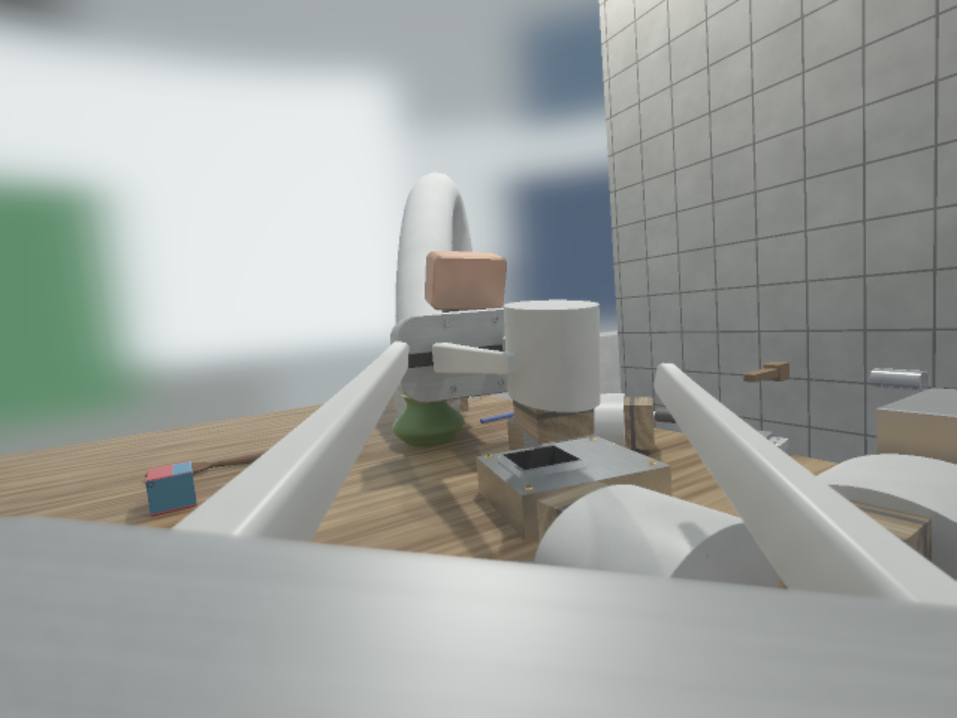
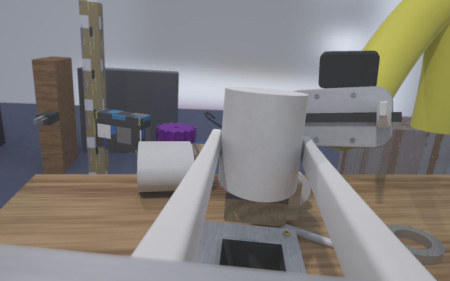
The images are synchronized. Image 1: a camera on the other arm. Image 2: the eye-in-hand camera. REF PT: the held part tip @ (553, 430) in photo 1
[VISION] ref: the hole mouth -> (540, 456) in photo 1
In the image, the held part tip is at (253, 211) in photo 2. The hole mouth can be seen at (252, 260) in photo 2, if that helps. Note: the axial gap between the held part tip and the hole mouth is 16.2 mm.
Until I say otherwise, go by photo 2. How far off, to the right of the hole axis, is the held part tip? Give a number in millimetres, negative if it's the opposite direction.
-2.0

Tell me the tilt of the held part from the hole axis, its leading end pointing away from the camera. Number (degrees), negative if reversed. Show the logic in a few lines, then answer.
If it were straight, the held part would be seen about 61° from end-on
It's seen about 67° from end-on
Its back end leans 67 - 61 = 6° further from the camera, so its leading end points nearer to the camera
Answer: -6

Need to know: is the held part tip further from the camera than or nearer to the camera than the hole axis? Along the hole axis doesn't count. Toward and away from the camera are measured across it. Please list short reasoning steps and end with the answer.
Photo 2: leading end at (253, 211), hole at (252, 260)
Photo 1: leading end at (553, 430), hole at (540, 456)
Let g be the gap along the axis, d the offset away from photo 2's camera, and s the offset to the right in photo 2
s ≈ -2.0 mm
In photo 2 it looks 21.9 mm out along the axis: 0.8 g + 0.6 d = 21.9
In photo 1 it looks 11.6 mm out along the axis: 0.96 g - 0.27 d - 0.09 s = 11.6
Solving: g = 16.1 mm, d = 15.0 mm
Answer: Further
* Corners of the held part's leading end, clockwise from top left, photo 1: (516, 427), (565, 419), (592, 434), (539, 444)
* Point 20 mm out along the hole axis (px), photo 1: (537, 417)
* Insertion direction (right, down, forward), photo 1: [0.08, 0.99, 0.10]
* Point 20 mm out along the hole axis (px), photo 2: (256, 221)
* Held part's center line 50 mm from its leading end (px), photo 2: (263, 108)
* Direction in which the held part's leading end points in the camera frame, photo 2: [-0.08, 0.98, 0.20]
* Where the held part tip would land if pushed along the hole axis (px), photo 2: (250, 240)
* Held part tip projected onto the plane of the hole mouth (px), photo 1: (555, 464)
